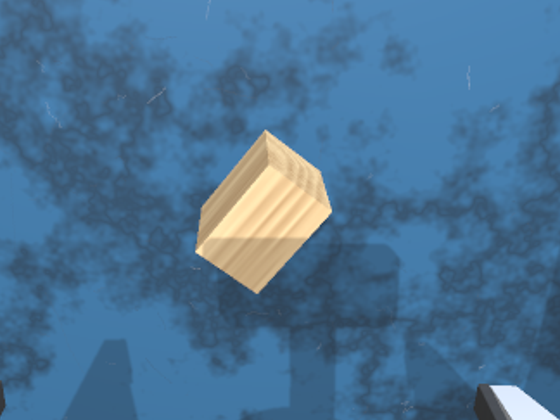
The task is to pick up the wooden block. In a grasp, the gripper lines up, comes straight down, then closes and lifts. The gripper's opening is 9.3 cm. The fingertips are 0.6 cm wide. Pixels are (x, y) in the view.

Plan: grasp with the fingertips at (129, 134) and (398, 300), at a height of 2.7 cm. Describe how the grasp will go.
It's held firmly, and lifts cleanly.
